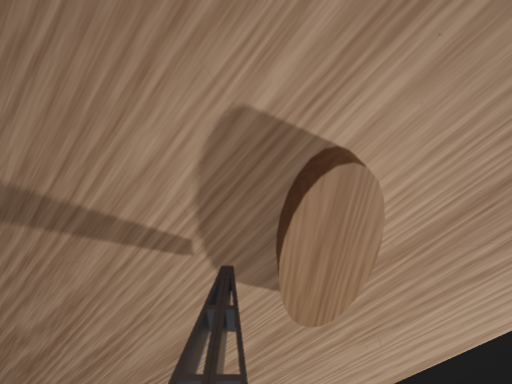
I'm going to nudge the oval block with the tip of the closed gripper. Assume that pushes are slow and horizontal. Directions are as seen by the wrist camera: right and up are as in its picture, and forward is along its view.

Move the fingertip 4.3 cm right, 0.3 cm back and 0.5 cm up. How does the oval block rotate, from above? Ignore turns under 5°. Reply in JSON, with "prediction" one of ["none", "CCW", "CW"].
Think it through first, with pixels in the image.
The push goes from [228, 273] to [314, 265].
In the image, it goes mostly right.
The center of mass is at [322, 246].
The push's line passes below the center of mass.
Pushing right, below the center of mass, turns it counterclockwise.
Answer: {"prediction": "CCW"}

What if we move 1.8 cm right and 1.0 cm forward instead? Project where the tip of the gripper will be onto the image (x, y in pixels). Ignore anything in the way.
[262, 267]
